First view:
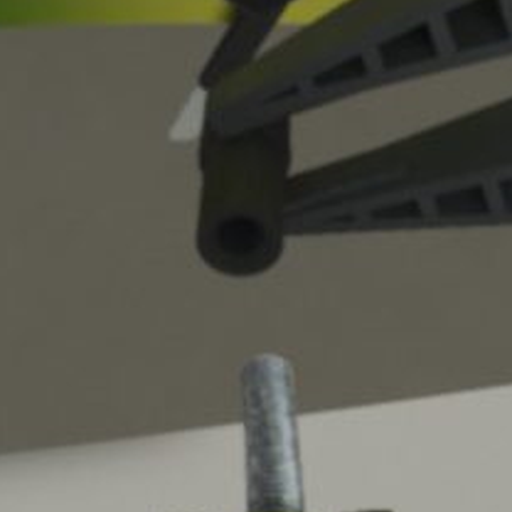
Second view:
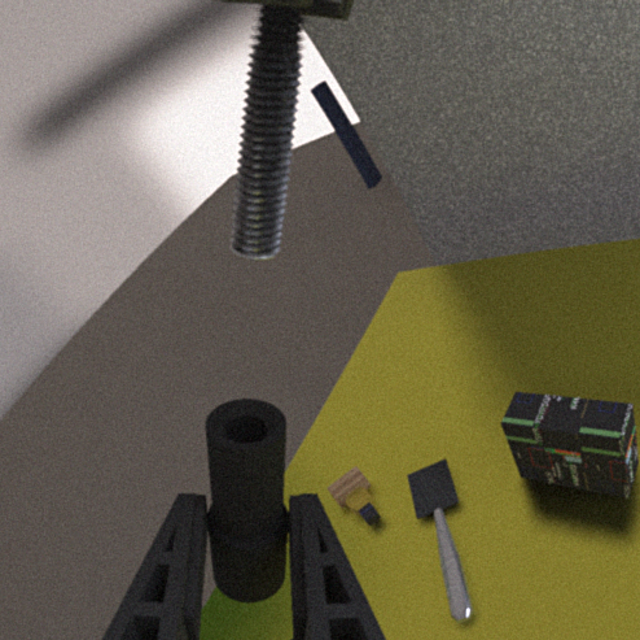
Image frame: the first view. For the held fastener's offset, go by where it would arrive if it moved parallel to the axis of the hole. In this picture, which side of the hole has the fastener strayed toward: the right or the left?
It has strayed toward the right.
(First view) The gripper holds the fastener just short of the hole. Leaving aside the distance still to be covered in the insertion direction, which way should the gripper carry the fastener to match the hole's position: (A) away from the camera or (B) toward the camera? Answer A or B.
A
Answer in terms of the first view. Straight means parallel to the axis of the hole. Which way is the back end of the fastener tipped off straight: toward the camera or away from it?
The back end is tipped toward the camera.
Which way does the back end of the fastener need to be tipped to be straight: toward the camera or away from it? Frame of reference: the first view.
The back end needs to be tipped away from the camera.
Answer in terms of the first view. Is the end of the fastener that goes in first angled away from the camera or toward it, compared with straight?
away
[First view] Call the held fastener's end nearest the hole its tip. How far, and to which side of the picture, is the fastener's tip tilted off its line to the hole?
2° to the left
